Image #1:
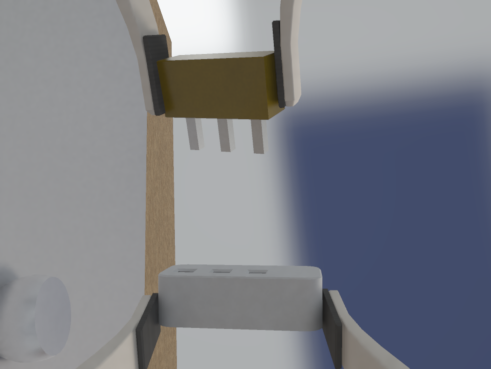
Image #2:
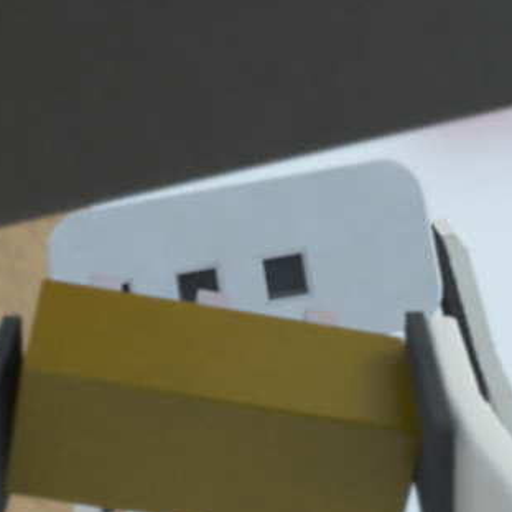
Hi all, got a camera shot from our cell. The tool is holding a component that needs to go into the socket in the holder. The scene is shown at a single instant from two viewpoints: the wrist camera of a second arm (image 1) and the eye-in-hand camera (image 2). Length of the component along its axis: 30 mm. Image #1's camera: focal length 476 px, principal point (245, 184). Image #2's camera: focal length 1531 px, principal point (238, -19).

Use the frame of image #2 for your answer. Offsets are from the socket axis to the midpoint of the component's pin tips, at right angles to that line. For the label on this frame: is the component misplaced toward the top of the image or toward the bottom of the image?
Top

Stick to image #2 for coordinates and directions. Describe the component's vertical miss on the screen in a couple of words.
Too far up

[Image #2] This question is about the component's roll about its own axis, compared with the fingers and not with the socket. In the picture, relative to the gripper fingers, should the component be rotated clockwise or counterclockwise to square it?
It should be rotated counterclockwise.

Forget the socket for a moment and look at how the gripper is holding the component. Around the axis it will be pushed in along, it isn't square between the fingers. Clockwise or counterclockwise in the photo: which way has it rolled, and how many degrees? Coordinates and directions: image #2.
clockwise, 12 degrees

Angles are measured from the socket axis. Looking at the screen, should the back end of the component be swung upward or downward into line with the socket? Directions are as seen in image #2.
upward

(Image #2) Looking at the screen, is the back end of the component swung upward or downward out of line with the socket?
downward

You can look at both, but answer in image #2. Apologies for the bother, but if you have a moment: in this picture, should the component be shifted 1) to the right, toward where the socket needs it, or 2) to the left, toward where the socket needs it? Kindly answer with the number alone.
2

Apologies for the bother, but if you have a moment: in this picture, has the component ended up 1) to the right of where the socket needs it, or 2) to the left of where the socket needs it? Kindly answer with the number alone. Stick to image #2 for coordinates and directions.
1

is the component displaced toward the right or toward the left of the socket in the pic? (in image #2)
toward the right

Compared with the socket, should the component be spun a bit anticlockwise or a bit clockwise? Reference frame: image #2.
anticlockwise

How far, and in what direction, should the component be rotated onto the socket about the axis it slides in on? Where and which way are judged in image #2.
20 degrees counterclockwise

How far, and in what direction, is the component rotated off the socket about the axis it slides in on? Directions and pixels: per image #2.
20 degrees clockwise
